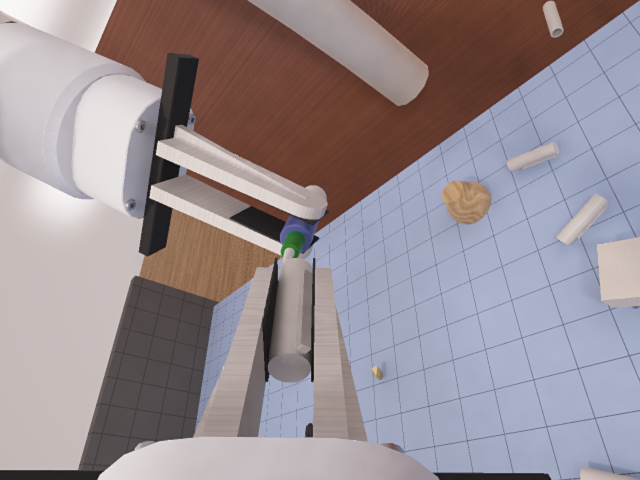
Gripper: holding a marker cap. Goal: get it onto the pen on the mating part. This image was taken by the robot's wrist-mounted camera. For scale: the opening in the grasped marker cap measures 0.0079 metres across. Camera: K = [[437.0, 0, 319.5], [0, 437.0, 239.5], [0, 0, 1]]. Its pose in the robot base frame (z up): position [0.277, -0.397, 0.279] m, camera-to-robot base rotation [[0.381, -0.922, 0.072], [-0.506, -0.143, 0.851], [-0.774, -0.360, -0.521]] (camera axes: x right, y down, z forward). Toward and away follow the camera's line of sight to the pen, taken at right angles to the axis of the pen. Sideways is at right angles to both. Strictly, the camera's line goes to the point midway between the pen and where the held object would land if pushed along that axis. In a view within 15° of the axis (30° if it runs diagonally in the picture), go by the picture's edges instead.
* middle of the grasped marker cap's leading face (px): (296, 270)
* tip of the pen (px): (285, 261)
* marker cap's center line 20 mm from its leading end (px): (293, 312)
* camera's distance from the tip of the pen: 14.8 cm
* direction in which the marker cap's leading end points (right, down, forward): [0.00, -0.55, 0.84]
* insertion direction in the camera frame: [0.13, -0.41, 0.90]
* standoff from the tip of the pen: 4.0 mm
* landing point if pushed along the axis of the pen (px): (298, 265)
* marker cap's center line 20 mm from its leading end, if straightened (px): (284, 304)

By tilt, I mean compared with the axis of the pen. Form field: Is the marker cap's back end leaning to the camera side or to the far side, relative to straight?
The back end leans 6° to the far side.

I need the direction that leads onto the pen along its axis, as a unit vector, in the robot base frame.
[0.49, 0.76, -0.42]

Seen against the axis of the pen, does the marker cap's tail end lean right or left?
right

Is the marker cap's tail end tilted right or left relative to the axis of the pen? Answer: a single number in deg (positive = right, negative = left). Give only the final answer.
10

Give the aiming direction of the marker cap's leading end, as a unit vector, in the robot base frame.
[0.56, 0.79, -0.24]
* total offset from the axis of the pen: 4.4 mm
